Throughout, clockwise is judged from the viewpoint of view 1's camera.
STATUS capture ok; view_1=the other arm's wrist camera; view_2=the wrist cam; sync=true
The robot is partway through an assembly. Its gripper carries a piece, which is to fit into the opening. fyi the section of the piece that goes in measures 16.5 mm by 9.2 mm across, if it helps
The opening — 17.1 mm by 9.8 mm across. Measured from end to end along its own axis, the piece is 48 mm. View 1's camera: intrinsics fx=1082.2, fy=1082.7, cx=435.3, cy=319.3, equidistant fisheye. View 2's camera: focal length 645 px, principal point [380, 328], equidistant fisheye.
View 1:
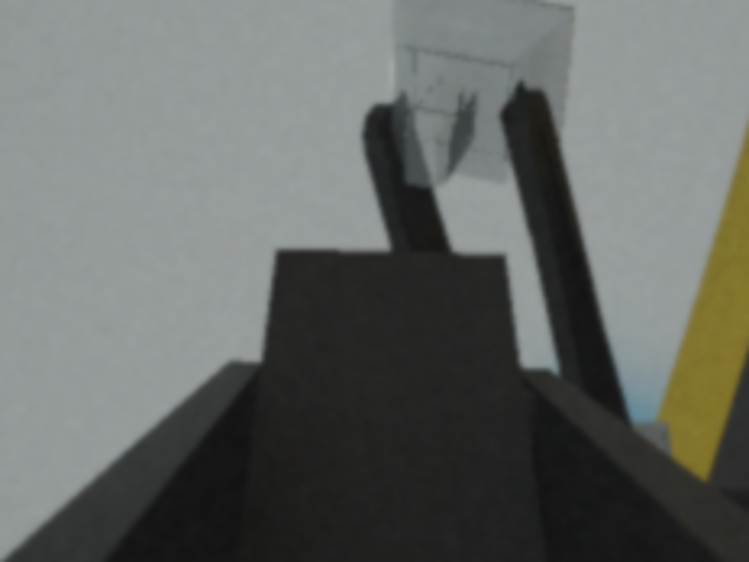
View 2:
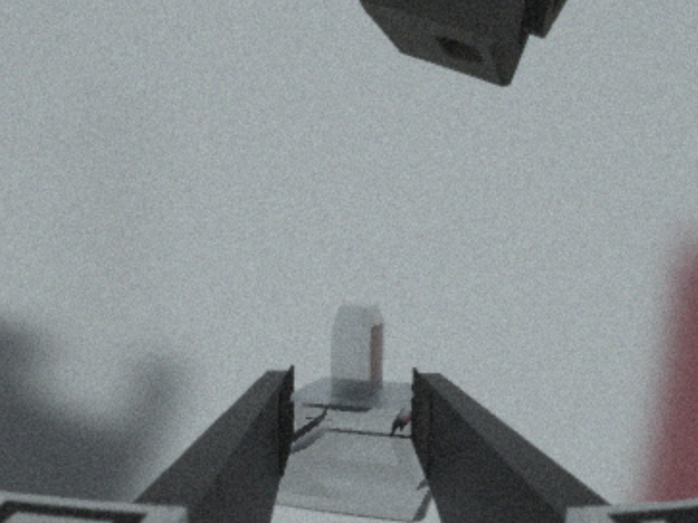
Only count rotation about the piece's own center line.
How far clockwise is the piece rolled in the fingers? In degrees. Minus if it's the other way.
17
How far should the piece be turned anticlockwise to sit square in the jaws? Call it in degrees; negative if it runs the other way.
17
